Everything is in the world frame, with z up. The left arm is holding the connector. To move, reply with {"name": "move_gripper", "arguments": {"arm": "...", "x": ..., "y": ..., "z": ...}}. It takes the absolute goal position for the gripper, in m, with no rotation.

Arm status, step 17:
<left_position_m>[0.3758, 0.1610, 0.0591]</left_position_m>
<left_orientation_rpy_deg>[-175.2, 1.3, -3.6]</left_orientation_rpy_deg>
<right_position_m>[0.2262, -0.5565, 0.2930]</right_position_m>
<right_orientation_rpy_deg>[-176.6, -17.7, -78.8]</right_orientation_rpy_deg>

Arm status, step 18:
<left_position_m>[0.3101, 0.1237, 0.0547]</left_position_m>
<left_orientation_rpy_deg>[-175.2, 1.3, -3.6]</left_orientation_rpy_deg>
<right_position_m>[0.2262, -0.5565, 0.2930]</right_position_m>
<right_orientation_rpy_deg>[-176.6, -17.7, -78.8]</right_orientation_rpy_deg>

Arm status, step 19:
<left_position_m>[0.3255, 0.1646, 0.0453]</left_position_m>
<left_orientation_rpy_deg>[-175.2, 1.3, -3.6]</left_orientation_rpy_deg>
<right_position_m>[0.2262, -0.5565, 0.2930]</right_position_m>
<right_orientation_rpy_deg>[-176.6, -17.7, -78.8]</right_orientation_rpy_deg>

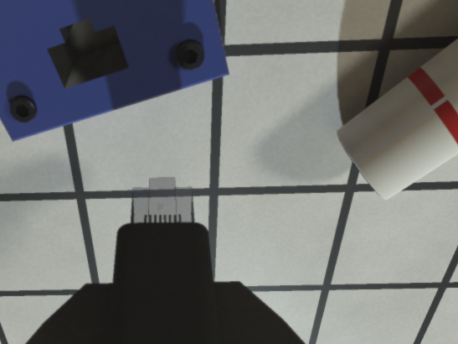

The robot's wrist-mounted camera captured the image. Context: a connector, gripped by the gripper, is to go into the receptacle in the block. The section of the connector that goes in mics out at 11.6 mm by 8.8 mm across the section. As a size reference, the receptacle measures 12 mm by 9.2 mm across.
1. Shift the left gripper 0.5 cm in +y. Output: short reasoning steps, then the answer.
Now at [0.3255, 0.1646, 0.0453]
Move by [0.0000, 0.0050, 0.0000]
x: 0.3255 + 0.0000 = 0.3255
y: 0.1646 + 0.0050 = 0.1696
z: 0.0453 + 0.0000 = 0.0453
Answer: {"name": "move_gripper", "arguments": {"arm": "left", "x": 0.3255, "y": 0.1696, "z": 0.0453}}
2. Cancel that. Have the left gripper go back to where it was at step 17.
{"name": "move_gripper", "arguments": {"arm": "left", "x": 0.3758, "y": 0.1610, "z": 0.0591}}
